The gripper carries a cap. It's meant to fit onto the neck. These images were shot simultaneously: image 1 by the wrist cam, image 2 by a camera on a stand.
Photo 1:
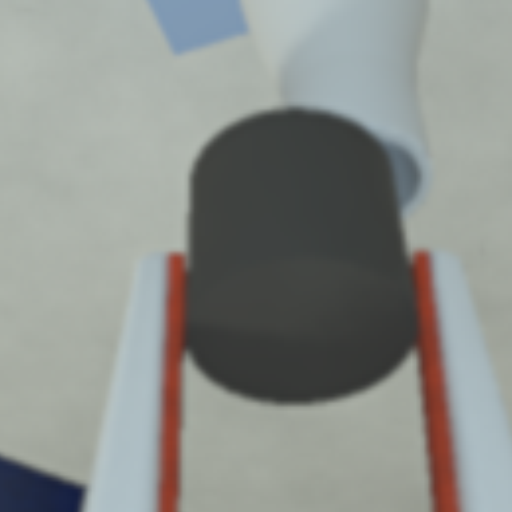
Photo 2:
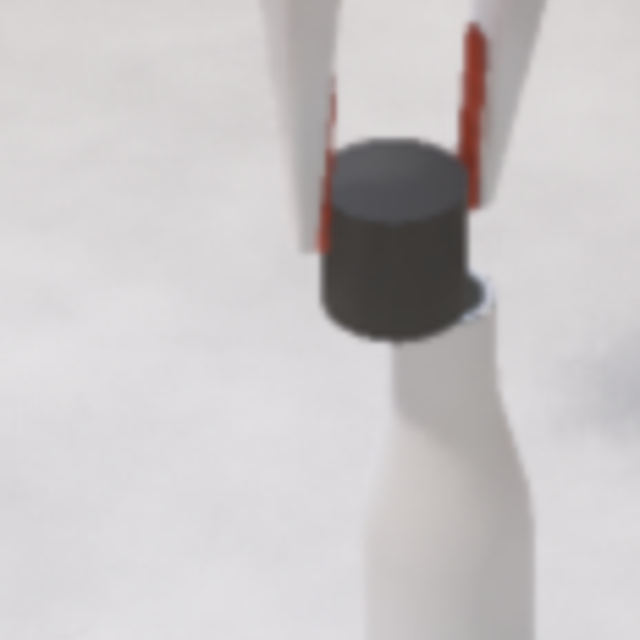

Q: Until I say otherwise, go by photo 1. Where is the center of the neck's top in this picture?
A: [360, 183]
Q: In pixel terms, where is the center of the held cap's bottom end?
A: [291, 184]
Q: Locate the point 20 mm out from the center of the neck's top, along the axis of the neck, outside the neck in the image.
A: [378, 330]
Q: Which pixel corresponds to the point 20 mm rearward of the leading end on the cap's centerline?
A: [302, 334]
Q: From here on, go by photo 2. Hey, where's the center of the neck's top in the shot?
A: [442, 292]
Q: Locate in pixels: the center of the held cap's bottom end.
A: [394, 300]
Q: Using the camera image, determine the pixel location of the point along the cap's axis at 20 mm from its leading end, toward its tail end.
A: [393, 180]
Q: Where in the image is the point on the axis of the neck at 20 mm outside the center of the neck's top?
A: [440, 173]
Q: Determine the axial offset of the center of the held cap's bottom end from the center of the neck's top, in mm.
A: 0.6 mm
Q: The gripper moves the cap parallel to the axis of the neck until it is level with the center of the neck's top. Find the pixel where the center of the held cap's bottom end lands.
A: [394, 303]
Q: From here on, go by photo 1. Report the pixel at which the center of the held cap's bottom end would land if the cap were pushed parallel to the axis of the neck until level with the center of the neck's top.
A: [291, 180]
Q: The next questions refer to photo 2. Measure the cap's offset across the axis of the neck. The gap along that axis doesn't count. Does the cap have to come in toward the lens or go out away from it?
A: out
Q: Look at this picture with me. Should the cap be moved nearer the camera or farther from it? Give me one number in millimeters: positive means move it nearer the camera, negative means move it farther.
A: -2.4 mm
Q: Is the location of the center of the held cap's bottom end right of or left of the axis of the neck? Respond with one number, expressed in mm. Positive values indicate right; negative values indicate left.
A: -6.8
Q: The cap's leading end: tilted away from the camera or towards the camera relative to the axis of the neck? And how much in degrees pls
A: 0°
